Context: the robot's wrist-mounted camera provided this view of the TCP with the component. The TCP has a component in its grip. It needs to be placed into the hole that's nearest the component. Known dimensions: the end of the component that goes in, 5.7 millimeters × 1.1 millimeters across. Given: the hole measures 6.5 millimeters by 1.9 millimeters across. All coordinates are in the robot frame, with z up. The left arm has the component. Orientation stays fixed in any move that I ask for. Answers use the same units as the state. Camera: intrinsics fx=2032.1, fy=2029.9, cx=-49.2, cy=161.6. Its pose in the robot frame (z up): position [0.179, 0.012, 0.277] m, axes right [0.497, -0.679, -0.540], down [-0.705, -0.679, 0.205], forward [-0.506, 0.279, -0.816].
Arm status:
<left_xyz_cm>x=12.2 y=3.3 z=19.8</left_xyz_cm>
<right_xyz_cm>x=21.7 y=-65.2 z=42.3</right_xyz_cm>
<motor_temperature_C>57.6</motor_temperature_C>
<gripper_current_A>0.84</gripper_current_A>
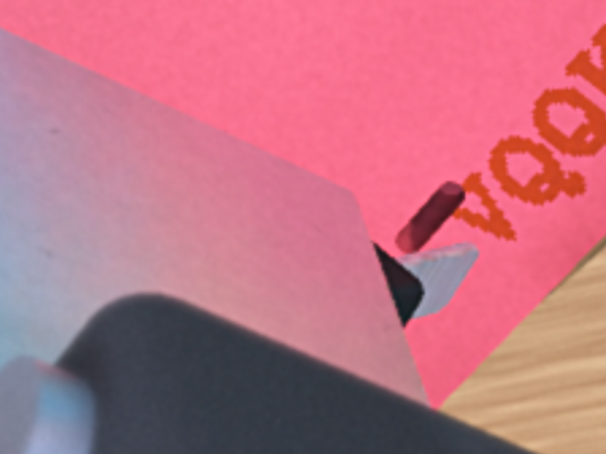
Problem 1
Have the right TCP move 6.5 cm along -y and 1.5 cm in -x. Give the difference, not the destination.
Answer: x=-1.5 y=-6.5 z=0.0
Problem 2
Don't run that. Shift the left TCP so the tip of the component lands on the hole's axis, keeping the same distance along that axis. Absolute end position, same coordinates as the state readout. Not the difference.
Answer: x=12.2 y=3.7 z=19.9
